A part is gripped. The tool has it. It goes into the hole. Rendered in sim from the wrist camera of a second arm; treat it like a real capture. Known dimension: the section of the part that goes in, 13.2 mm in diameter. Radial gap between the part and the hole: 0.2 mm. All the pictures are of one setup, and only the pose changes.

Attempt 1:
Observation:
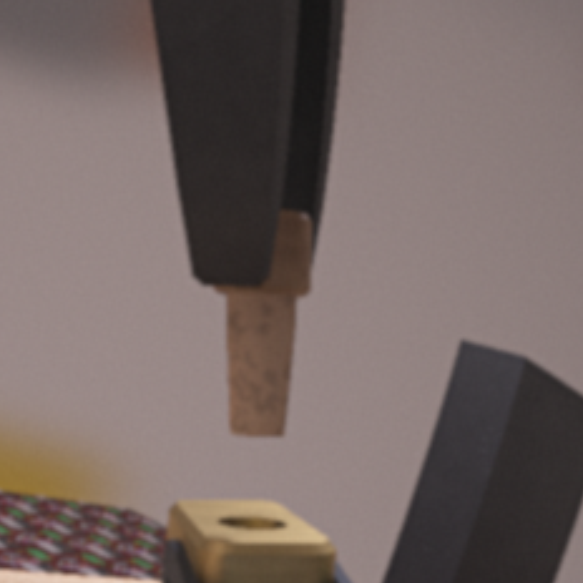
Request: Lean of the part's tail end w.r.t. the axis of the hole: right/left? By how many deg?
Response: 0°
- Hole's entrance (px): (252, 522)
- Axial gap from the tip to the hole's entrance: 17 mm

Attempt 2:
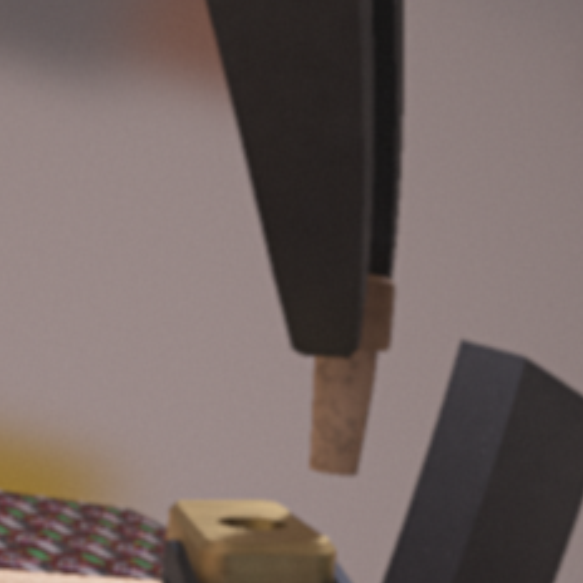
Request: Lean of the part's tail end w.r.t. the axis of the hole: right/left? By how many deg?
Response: Right, 4°
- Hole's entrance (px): (252, 522)
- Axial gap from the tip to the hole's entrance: 8 mm

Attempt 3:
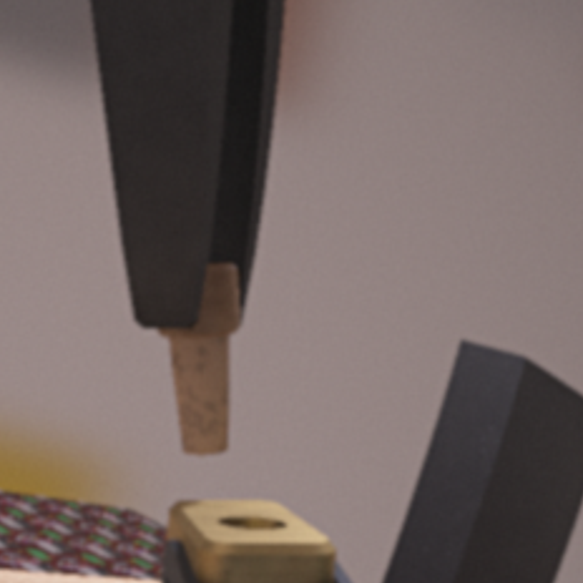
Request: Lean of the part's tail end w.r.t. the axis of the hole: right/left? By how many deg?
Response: Left, 5°
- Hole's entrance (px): (252, 522)
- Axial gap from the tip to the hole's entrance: 10 mm

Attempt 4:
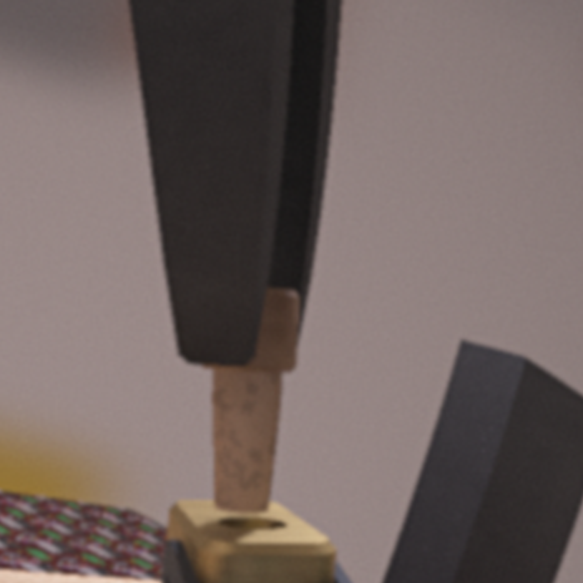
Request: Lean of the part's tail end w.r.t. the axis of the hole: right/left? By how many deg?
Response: 0°
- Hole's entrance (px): (252, 522)
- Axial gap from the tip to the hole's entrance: 3 mm

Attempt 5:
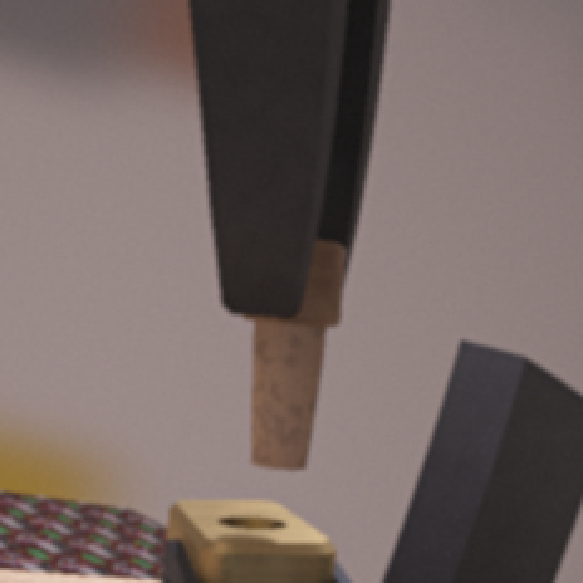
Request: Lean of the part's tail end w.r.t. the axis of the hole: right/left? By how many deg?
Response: Right, 2°
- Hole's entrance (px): (252, 522)
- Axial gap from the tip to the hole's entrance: 12 mm

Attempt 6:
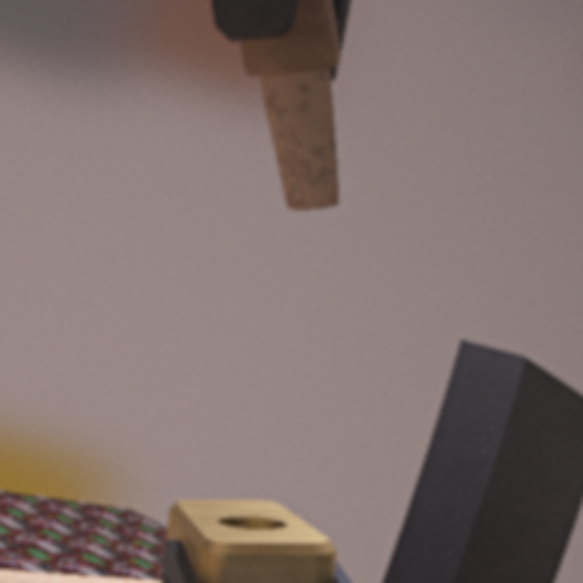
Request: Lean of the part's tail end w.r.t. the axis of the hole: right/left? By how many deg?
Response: Left, 8°
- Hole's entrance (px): (252, 522)
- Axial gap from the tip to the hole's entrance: 61 mm

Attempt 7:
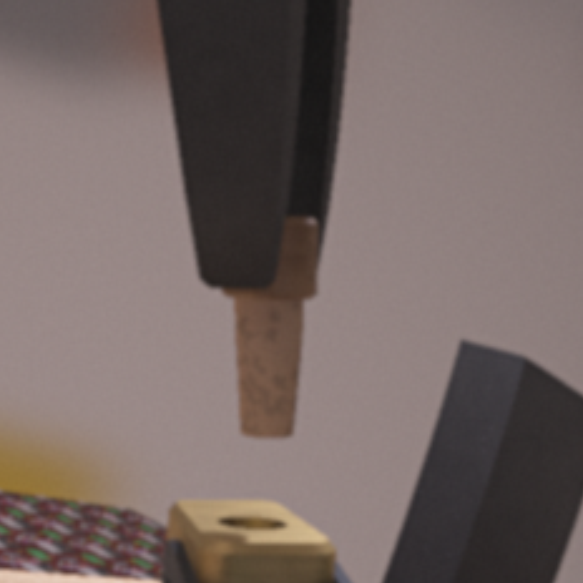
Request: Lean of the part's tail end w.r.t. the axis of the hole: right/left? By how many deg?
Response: Left, 1°
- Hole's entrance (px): (252, 522)
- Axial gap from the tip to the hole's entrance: 17 mm

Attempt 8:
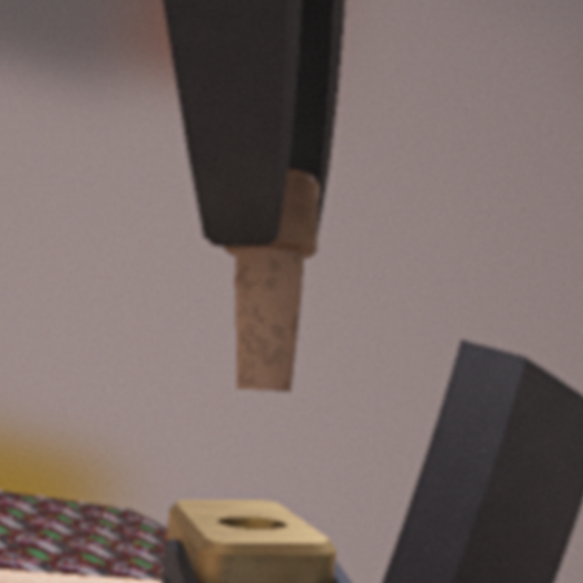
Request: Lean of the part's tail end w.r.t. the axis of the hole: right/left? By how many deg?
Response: Right, 1°
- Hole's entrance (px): (252, 522)
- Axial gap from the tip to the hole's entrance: 25 mm
